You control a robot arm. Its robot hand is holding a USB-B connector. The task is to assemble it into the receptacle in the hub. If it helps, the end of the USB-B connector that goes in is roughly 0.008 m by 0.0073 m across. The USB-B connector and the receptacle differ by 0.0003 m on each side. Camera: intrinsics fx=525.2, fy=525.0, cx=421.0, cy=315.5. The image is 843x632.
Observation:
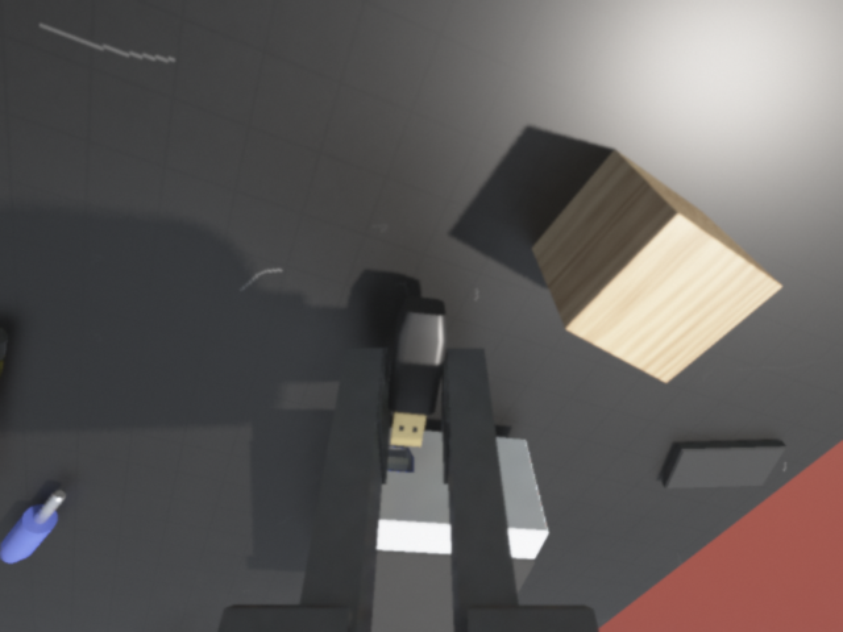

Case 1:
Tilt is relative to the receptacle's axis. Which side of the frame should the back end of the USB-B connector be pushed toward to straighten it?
Right
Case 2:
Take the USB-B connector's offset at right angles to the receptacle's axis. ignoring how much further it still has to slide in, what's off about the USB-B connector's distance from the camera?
it's too close
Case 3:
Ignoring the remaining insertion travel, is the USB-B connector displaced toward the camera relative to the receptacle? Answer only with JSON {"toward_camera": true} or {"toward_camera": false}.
{"toward_camera": true}
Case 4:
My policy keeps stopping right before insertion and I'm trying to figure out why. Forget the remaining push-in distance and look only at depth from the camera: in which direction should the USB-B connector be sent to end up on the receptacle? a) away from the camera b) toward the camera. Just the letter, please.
a
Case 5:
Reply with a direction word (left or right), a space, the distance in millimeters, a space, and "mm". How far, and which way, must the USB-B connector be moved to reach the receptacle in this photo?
left 1.0 mm
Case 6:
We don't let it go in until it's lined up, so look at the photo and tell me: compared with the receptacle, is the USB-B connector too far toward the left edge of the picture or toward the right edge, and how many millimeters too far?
Toward the right edge, 1.0 mm
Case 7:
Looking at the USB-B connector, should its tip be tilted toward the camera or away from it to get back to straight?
away
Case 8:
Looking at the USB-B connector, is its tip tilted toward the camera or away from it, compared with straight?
toward
